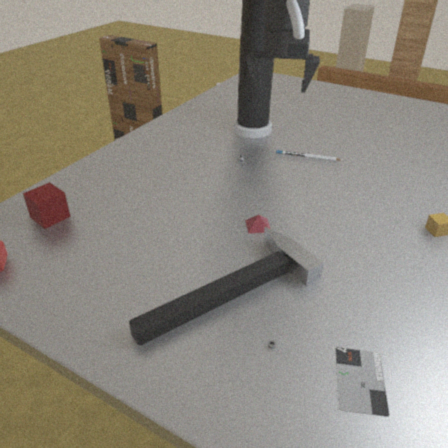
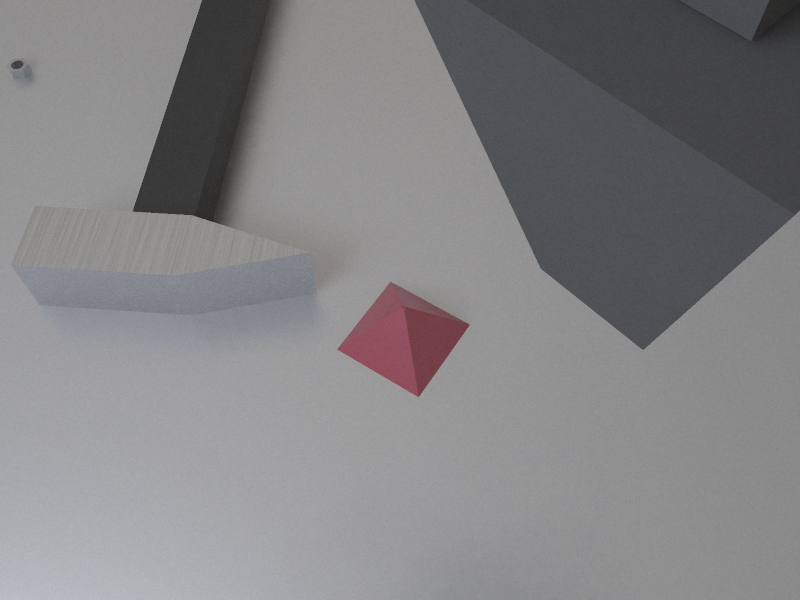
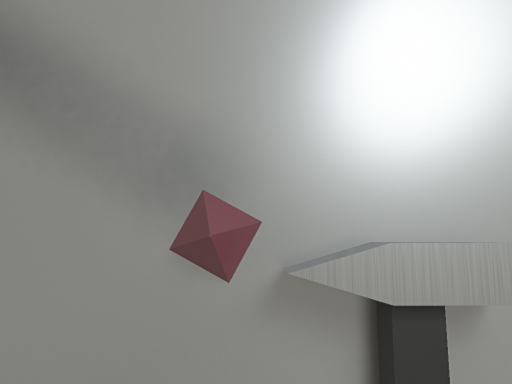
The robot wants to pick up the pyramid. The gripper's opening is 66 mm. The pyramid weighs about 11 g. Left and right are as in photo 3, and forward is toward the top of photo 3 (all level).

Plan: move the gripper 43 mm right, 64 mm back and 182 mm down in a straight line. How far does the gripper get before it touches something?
All the way
